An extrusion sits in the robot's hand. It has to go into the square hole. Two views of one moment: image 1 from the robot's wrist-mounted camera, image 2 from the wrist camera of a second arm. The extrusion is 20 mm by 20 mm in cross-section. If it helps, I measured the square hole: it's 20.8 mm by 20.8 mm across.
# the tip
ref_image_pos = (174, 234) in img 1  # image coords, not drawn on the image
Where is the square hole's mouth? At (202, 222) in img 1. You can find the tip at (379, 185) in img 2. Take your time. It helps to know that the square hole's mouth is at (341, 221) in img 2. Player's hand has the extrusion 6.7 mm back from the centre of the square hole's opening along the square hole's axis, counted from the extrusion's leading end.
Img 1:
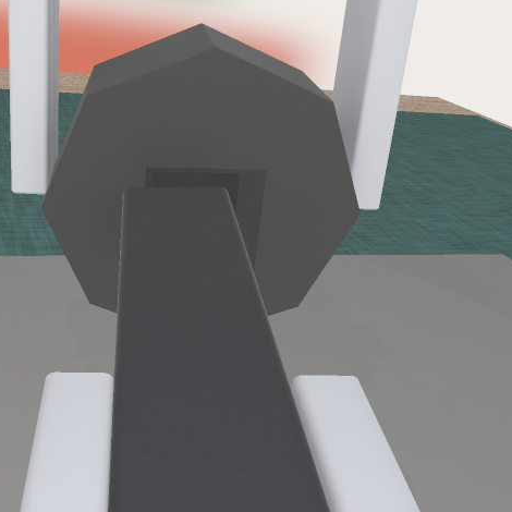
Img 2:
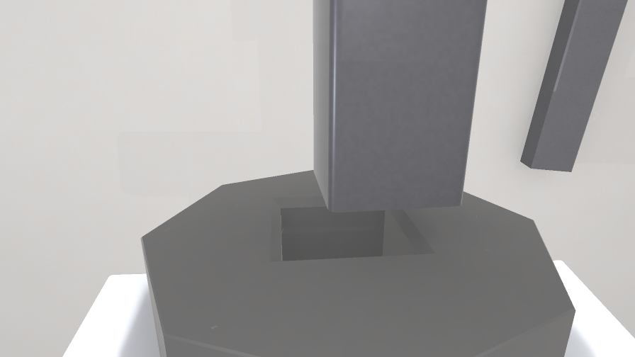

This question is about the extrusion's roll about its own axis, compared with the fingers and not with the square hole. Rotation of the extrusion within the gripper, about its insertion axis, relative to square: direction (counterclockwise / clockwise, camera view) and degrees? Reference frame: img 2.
counterclockwise, 1.9°

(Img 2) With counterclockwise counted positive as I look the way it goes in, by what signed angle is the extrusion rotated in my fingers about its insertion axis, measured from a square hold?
1.9°

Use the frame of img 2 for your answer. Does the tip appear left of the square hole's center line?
No

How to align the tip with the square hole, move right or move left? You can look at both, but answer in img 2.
Left

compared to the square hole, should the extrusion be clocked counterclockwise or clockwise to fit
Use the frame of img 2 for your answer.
clockwise

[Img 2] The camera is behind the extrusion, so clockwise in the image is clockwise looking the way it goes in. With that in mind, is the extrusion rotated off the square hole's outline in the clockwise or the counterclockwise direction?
It's rotated off in the counterclockwise direction.

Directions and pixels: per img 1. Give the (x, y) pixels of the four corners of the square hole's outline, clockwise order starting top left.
(153, 174), (258, 176), (247, 266), (150, 265)

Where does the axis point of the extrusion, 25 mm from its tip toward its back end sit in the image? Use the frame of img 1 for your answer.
(183, 306)

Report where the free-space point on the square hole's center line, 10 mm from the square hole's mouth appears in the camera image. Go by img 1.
(207, 246)

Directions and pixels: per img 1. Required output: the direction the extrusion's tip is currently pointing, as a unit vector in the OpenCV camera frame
[-0.02, -0.47, 0.88]

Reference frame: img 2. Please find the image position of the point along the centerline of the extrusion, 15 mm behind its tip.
(384, 93)

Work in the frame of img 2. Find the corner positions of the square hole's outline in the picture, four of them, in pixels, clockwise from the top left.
(280, 200), (385, 196), (421, 248), (281, 255)

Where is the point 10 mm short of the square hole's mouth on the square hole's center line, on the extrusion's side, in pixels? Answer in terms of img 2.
(342, 165)

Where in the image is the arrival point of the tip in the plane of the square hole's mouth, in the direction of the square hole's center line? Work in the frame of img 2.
(377, 221)

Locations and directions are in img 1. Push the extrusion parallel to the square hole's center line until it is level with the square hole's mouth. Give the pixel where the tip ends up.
(172, 219)

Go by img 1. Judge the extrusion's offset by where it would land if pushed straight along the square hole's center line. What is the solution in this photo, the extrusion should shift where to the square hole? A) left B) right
B
